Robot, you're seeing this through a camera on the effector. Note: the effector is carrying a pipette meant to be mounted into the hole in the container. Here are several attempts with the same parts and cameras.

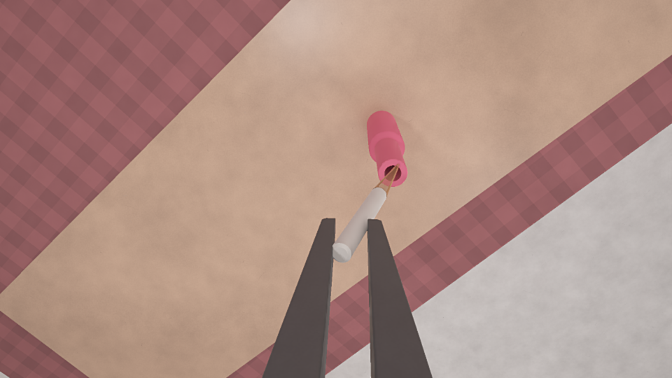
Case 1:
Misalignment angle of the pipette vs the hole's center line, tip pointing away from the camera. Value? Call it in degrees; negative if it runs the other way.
5
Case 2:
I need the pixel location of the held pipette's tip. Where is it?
(398, 164)
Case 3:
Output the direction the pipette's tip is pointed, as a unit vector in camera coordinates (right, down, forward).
[0.32, -0.34, 0.89]
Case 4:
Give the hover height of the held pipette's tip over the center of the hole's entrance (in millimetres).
2.5 mm

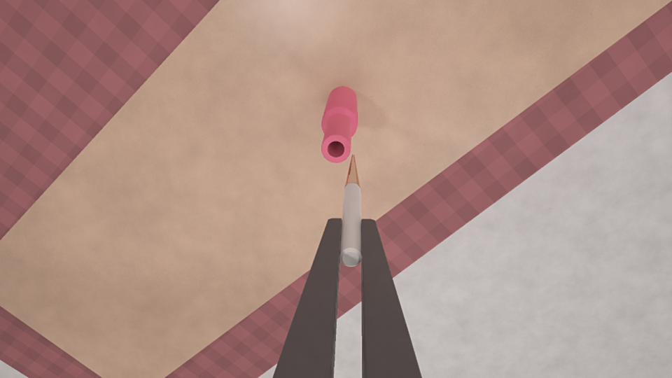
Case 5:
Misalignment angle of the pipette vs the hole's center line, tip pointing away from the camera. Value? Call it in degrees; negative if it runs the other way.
0
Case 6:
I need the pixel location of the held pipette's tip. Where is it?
(353, 155)
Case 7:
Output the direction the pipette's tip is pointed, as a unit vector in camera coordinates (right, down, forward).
[0.04, -0.41, 0.91]
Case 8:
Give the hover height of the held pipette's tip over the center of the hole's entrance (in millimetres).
1.7 mm

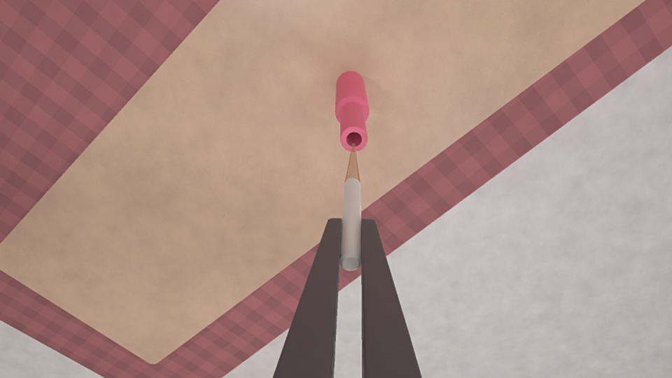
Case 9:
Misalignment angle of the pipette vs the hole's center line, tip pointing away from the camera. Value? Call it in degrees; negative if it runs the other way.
0
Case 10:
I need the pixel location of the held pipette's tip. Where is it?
(353, 144)
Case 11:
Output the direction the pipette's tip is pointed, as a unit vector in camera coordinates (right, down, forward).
[0.04, -0.48, 0.88]
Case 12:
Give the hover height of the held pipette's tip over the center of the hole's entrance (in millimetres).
23.3 mm

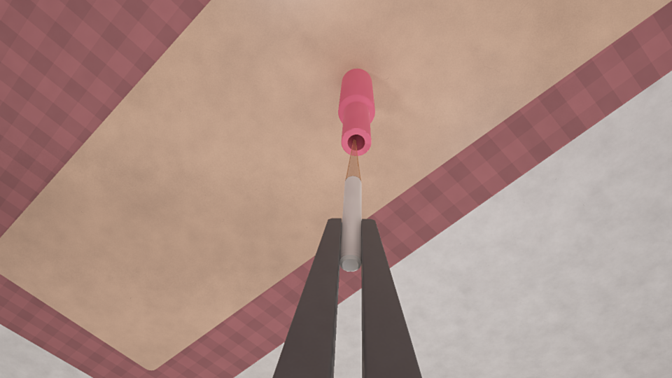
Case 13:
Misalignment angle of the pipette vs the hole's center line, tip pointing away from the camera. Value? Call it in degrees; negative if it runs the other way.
-2
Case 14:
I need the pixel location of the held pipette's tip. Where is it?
(354, 140)
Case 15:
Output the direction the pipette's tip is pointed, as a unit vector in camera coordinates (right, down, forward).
[0.05, -0.50, 0.86]
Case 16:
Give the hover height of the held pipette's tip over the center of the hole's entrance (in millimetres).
0.4 mm

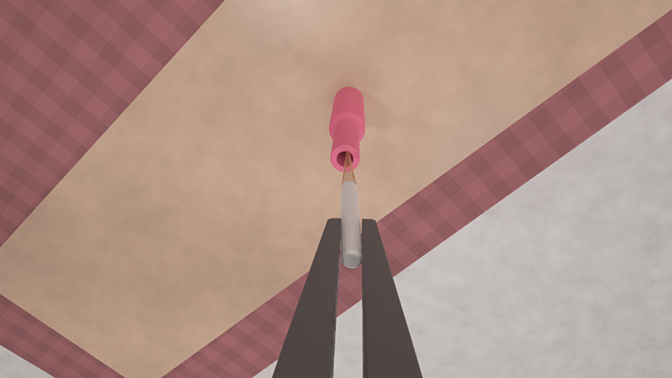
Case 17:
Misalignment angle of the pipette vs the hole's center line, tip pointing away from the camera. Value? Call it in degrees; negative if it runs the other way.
1
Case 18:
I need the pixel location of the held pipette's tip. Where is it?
(347, 151)
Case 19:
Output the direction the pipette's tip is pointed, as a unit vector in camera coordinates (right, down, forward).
[0.01, -0.43, 0.90]
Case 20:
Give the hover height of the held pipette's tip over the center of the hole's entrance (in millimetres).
0.2 mm

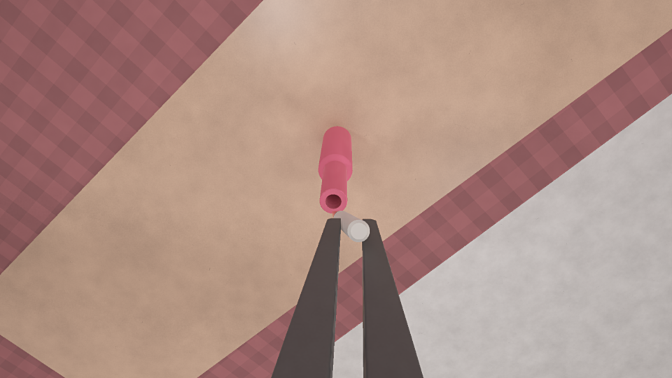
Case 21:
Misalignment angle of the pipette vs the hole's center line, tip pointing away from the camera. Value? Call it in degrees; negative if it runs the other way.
24
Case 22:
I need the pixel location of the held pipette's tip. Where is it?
(333, 212)
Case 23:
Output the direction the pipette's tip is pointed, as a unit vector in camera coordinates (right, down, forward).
[-0.09, -0.01, 1.00]
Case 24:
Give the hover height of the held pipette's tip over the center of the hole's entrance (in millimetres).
10.8 mm

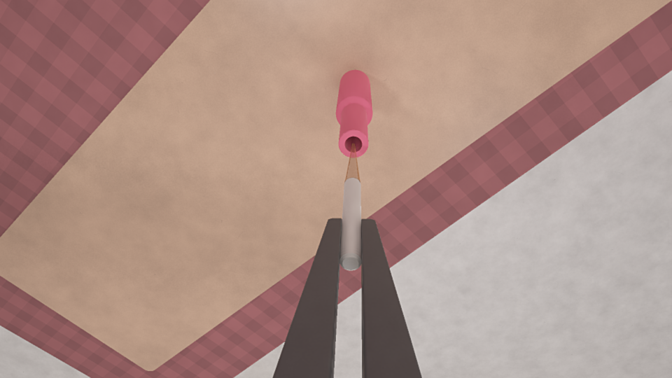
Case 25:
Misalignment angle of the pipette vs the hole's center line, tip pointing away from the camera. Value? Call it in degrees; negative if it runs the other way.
0
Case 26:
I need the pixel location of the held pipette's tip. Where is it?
(353, 144)
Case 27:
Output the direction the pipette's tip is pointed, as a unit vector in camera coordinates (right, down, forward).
[0.04, -0.48, 0.88]
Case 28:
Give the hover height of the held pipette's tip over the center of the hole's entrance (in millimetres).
0.2 mm
